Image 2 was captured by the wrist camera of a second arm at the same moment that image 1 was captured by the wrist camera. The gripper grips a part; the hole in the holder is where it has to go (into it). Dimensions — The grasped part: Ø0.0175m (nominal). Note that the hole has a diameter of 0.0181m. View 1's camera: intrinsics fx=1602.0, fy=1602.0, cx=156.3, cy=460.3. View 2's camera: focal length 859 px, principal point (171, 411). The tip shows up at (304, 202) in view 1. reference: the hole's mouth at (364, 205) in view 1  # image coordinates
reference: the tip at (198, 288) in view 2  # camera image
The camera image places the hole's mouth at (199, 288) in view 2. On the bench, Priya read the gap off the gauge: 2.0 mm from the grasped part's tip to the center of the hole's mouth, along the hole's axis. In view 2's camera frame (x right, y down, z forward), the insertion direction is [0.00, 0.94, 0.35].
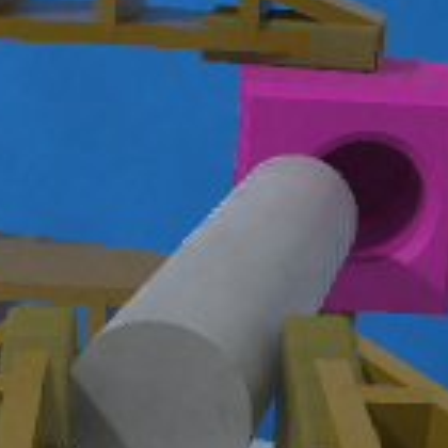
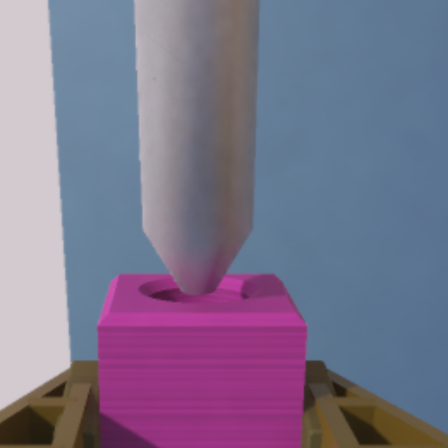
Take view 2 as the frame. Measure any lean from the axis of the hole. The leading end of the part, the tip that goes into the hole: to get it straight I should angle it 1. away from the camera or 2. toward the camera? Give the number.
2

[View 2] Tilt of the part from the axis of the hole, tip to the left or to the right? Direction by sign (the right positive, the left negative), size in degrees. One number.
0.8

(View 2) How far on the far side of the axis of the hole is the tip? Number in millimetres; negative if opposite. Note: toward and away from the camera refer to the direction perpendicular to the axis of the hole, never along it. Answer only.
-8.6

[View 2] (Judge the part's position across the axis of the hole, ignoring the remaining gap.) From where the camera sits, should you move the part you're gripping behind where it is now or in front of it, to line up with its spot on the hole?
Behind

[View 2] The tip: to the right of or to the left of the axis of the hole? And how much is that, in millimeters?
Left, 0.2 mm

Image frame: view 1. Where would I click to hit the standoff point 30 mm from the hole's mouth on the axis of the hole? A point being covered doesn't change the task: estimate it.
(379, 263)

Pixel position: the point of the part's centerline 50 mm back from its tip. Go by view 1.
(240, 293)

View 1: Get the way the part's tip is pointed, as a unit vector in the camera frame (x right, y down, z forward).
[0.23, -0.35, 0.91]

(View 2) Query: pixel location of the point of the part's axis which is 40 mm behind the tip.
(197, 23)

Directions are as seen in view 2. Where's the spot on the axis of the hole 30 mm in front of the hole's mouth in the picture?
(201, 106)

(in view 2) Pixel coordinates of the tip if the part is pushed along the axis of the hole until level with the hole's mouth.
(198, 300)

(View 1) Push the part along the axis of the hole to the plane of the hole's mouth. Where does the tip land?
(304, 199)

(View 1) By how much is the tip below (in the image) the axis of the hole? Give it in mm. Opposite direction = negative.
-0.8
